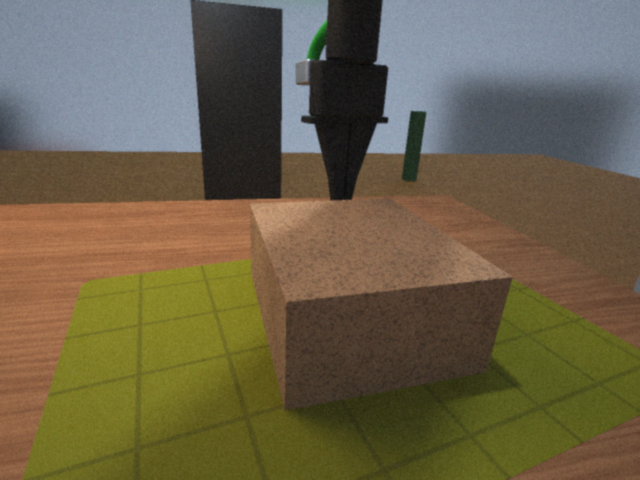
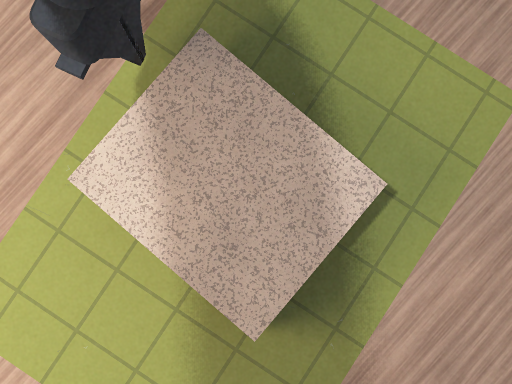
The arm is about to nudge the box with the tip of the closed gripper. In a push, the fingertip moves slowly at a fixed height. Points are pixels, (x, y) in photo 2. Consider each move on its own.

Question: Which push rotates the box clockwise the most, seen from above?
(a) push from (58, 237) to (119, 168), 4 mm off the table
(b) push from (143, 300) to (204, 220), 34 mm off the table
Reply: (a)

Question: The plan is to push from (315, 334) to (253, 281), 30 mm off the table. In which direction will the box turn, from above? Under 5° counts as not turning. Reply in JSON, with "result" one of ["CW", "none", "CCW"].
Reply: {"result": "CW"}

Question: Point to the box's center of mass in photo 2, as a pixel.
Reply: (229, 186)
